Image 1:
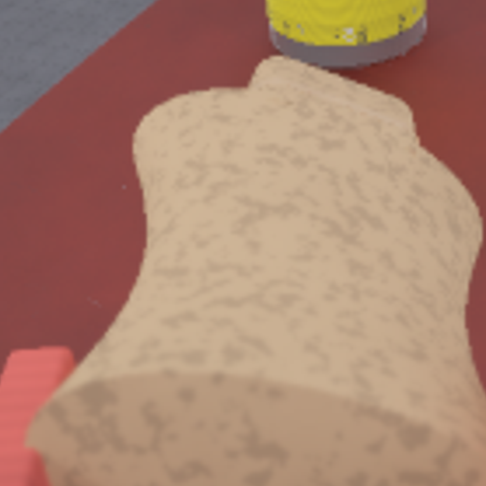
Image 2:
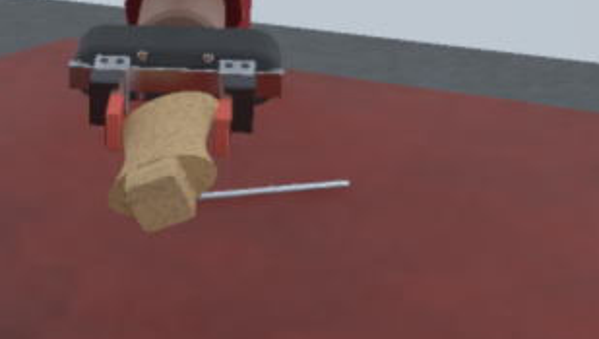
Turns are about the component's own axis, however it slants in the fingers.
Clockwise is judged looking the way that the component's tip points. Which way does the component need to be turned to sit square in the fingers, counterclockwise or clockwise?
counterclockwise
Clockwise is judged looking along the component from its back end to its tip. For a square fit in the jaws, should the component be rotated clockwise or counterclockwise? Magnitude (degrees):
26.3° counterclockwise
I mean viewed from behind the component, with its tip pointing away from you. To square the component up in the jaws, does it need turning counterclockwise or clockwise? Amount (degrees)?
26.3° counterclockwise
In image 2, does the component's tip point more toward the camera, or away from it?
toward
